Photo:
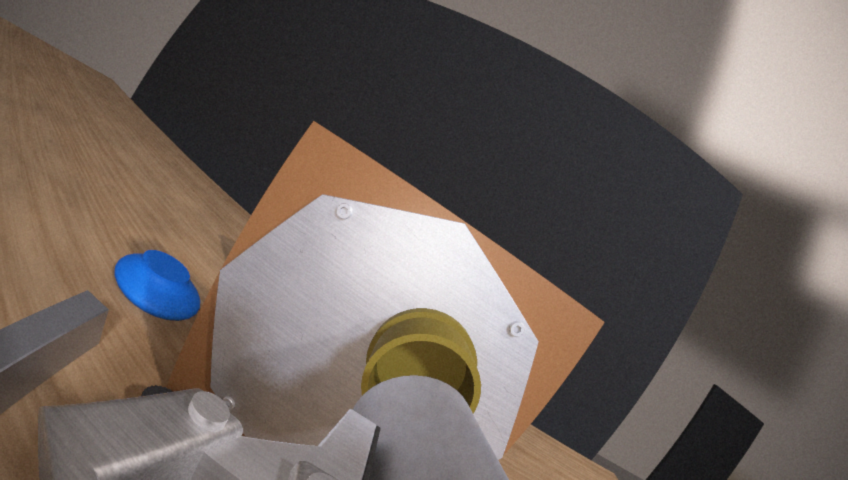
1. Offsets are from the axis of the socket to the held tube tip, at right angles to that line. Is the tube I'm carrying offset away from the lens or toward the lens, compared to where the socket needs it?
It's offset away from the lens.

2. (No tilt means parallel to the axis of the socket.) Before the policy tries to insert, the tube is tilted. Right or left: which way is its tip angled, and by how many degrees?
Left, 7 degrees

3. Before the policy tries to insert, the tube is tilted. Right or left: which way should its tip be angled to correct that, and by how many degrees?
Right, 7 degrees

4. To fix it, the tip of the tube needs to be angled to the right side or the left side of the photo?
It needs to be angled to the right side.

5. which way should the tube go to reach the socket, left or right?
right
